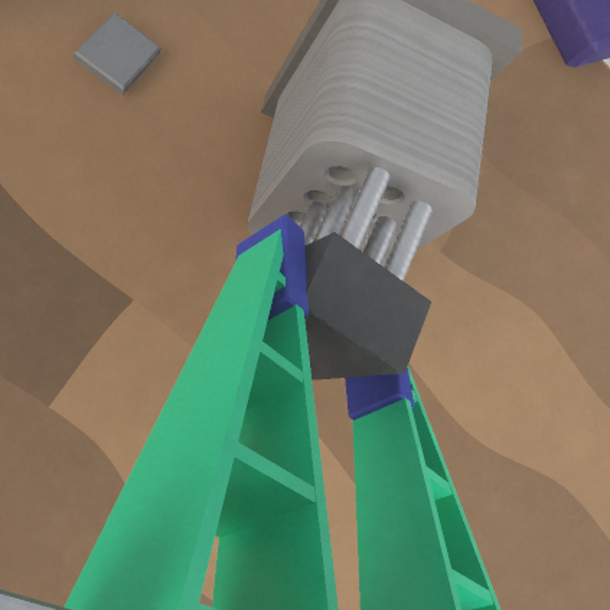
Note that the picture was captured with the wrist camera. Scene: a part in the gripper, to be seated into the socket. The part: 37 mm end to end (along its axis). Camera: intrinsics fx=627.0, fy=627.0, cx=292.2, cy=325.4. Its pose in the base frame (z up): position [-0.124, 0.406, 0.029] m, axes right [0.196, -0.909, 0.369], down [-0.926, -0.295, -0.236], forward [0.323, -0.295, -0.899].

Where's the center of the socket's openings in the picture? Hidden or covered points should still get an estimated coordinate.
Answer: (341, 208)

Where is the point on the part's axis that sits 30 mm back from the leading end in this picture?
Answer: (316, 321)

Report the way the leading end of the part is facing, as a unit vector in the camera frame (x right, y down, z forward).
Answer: [0.39, -0.86, 0.33]

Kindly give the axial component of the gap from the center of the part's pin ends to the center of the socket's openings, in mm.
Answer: 3 mm

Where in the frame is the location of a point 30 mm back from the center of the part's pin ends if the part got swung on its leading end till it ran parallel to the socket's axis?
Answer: (344, 331)

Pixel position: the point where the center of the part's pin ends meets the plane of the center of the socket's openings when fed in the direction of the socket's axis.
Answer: (369, 197)

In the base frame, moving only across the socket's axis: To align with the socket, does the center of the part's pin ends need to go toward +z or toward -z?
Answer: -z

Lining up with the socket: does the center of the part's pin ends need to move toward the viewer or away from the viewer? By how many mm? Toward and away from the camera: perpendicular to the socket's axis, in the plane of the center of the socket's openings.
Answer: away, 7 mm

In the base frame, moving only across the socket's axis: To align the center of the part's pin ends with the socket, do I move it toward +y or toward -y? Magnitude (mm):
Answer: +y, 3 mm

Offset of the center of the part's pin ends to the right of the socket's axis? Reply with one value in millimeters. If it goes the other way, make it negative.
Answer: +6

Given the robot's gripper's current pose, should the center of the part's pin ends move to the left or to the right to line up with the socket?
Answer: left

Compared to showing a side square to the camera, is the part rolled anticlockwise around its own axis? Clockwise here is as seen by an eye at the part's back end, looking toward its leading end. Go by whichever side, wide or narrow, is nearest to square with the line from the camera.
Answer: no

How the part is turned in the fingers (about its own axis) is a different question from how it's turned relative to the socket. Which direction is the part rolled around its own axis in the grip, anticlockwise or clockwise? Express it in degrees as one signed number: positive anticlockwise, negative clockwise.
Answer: +17

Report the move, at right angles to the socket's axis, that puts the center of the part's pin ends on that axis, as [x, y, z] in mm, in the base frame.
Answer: [0.0, 2.9, -8.7]

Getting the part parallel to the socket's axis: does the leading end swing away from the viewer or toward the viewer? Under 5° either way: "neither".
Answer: neither

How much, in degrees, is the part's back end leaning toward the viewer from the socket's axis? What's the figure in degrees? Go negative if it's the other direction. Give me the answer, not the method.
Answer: +1

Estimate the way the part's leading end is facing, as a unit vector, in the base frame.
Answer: [0.98, -0.20, 0.05]

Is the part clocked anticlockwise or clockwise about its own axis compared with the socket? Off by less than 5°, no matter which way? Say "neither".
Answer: clockwise
